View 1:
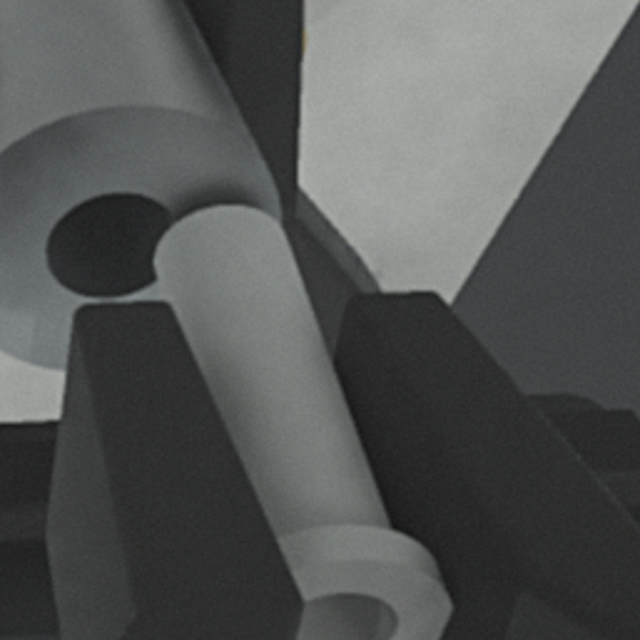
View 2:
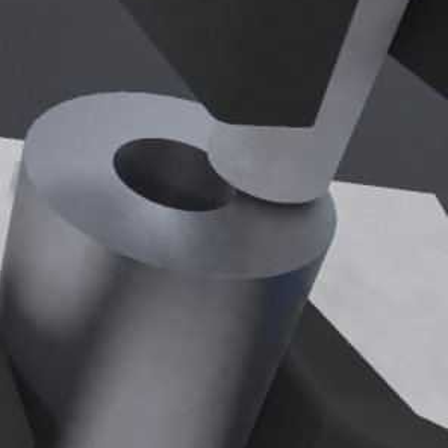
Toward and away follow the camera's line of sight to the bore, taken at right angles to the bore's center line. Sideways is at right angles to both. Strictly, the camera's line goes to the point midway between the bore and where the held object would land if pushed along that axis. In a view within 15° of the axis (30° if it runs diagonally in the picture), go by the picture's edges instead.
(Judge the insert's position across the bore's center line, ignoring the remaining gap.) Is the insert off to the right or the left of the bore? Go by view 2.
It's off to the right.
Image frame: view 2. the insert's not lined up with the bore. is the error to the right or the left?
to the right
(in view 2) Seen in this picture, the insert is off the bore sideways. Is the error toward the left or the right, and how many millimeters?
Toward the right, 6.0 mm
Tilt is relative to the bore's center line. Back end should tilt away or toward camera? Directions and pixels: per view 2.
away
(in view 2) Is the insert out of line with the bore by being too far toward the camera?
No
